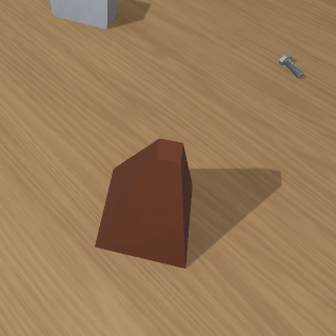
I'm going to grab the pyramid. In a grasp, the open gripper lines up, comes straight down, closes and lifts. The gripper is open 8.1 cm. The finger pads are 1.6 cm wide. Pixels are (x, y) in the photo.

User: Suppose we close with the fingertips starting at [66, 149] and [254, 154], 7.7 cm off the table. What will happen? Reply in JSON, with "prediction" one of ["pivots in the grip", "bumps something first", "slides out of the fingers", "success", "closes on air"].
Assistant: {"prediction": "success"}
